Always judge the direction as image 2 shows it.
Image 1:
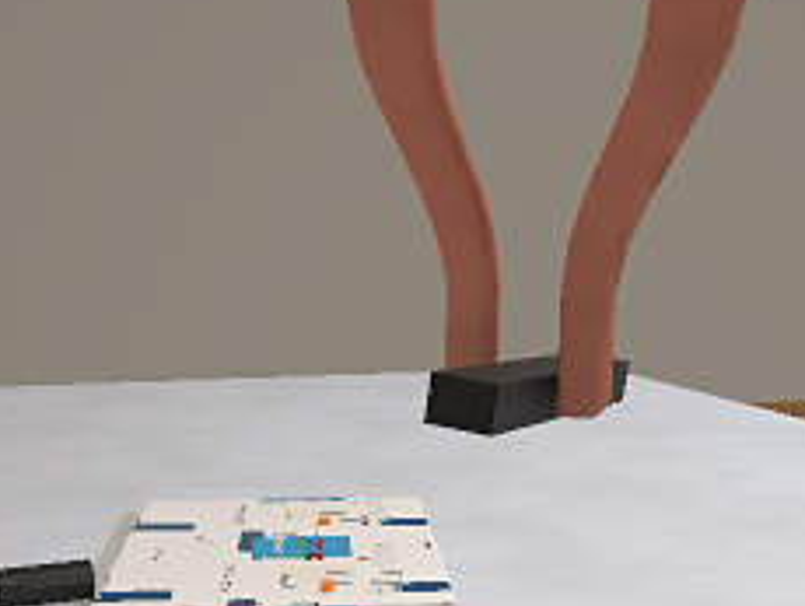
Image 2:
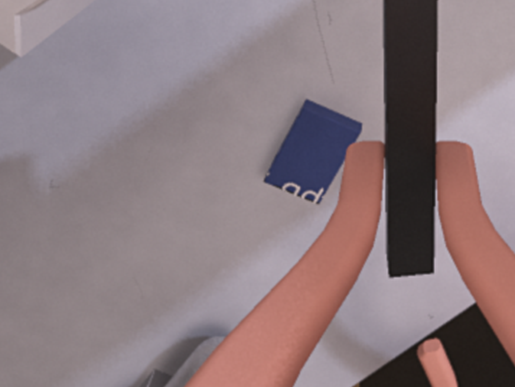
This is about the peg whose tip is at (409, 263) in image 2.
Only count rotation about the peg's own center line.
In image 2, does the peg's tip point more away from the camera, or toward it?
Away

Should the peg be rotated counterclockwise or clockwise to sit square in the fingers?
Clockwise

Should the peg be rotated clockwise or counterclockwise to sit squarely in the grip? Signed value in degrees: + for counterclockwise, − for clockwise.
-7

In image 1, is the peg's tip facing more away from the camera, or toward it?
Toward
